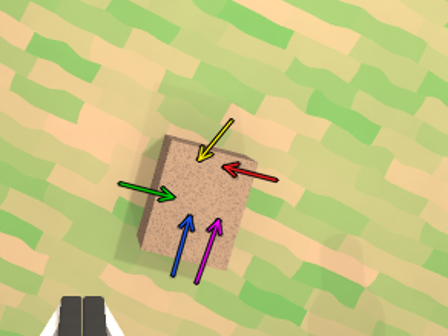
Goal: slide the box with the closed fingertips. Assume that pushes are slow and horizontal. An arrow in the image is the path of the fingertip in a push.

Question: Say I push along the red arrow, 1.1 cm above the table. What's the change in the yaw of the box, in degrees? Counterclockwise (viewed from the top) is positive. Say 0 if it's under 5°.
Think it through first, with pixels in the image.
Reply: The push goes from (276, 180) to (224, 166).
In the image, it goes mostly left.
The center of mass is at (194, 200).
The push's line passes above the center of mass.
Pushing left, above the center of mass, turns it counterclockwise.
Answer: 24
